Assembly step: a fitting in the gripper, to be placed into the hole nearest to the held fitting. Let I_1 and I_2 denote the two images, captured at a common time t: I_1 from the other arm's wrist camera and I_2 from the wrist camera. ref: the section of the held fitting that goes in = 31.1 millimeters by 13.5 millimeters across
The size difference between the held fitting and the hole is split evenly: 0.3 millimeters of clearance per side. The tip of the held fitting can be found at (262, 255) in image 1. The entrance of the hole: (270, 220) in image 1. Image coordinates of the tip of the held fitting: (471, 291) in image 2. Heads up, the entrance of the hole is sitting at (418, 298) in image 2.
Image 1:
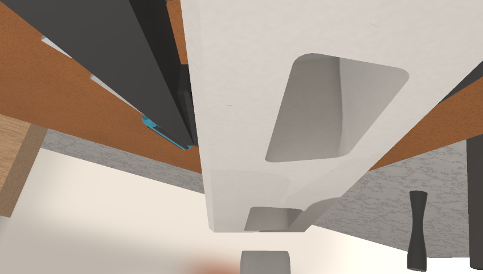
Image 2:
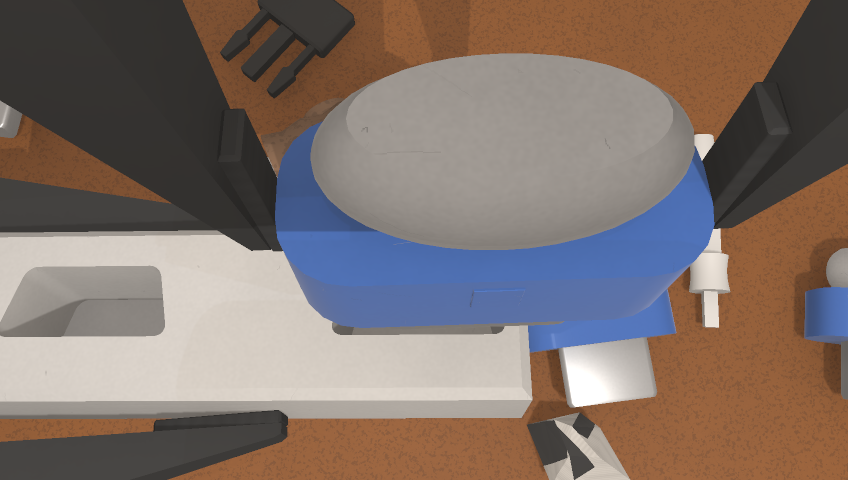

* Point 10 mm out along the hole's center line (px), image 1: (272, 256)
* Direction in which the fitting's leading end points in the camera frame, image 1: [-0.01, -0.92, 0.39]
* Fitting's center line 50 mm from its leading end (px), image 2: (506, 133)
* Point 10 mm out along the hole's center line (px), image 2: (415, 279)
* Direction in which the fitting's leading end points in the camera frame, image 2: [0.00, 0.41, 0.91]
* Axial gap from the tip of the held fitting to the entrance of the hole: 0.85 cm
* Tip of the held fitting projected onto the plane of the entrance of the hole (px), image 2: (470, 306)
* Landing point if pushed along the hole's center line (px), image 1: (261, 227)
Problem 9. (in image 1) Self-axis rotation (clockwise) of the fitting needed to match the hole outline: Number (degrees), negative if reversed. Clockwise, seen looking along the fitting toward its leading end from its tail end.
2
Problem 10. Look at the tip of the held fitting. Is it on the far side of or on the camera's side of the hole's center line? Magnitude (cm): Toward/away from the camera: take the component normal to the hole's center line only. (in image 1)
Far side, 0.94 cm
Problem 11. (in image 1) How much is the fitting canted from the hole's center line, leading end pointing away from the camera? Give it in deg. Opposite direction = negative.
-2
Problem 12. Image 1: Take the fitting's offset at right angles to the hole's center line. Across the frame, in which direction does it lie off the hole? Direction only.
left
